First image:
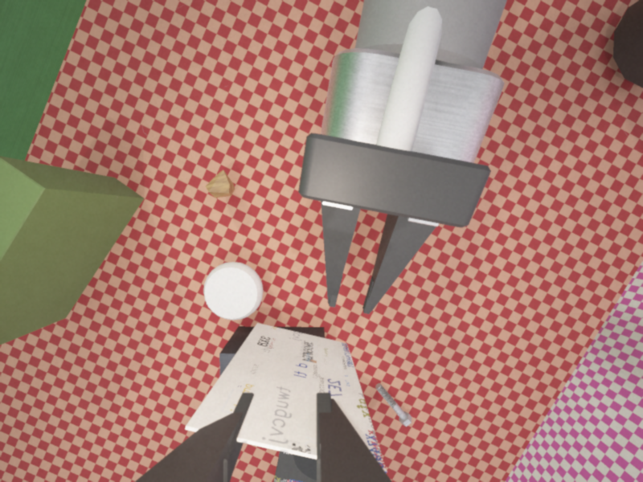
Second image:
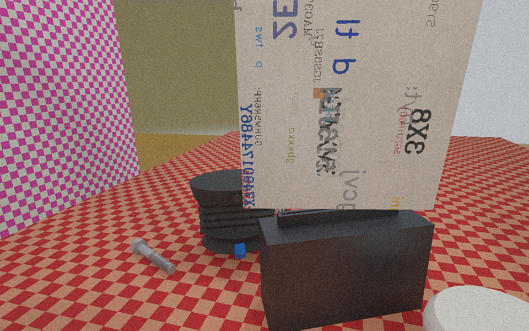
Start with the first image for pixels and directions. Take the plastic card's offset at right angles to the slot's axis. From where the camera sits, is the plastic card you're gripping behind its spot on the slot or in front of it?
In front

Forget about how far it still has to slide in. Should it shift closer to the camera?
No

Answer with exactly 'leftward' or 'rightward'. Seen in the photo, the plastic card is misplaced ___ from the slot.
rightward

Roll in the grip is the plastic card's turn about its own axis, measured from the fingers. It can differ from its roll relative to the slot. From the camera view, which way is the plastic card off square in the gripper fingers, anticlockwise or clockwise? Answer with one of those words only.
clockwise

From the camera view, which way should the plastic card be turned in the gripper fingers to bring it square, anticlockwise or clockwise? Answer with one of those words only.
anticlockwise

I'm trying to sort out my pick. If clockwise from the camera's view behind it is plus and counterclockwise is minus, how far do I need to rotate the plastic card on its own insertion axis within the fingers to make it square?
-12.8°

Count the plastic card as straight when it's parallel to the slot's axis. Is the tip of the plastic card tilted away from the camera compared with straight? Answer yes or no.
yes

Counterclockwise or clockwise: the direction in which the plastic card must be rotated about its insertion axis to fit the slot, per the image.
counterclockwise

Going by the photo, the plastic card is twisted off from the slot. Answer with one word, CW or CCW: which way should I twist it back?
CCW
